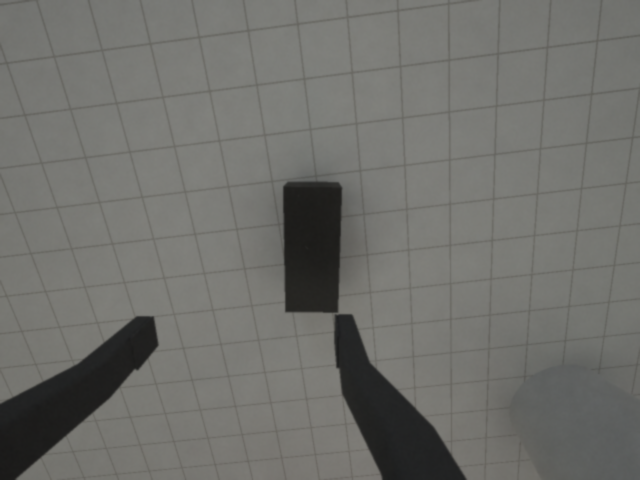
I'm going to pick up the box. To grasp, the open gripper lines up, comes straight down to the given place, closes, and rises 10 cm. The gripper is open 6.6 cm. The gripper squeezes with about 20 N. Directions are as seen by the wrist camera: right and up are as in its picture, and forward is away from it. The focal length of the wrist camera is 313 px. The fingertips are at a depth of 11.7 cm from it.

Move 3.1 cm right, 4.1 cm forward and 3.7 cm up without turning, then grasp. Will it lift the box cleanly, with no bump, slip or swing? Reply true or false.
true

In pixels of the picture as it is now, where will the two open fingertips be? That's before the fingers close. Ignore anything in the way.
(260, 233) and (392, 232)

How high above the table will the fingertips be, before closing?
1.1 cm
